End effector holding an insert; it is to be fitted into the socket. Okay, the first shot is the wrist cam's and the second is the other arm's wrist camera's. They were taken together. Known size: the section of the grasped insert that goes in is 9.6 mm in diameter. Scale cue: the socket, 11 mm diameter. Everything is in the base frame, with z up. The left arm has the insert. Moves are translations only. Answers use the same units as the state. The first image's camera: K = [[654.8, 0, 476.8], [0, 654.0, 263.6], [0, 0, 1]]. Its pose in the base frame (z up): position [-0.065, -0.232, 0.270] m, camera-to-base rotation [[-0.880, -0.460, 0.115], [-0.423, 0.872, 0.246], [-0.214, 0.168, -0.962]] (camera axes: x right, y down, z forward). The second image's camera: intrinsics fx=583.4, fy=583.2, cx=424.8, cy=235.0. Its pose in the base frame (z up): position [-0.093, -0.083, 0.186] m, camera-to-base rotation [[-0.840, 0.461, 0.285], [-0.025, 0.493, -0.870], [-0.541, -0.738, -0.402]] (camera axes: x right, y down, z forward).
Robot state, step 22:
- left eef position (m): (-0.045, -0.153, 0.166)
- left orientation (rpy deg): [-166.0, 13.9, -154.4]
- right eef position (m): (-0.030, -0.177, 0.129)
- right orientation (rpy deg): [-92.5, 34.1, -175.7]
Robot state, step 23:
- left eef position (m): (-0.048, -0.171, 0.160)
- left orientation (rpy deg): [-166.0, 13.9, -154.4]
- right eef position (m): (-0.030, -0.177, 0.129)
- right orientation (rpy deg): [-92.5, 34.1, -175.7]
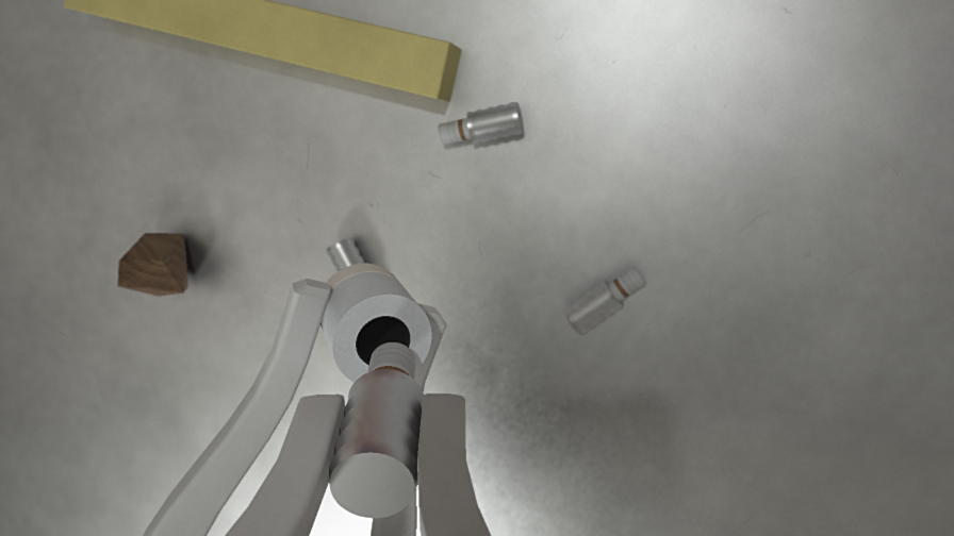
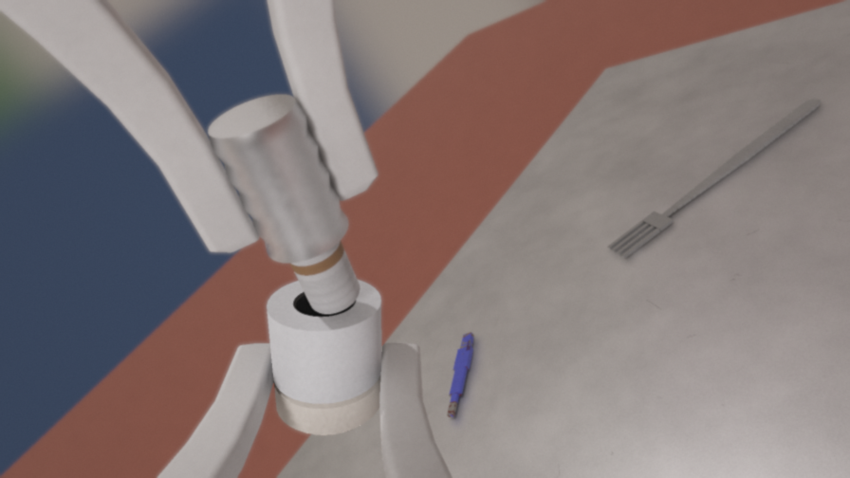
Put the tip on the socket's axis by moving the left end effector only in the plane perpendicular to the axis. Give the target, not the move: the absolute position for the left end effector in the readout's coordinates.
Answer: (-0.046, -0.174, 0.161)
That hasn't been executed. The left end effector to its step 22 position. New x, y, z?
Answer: (-0.045, -0.153, 0.166)
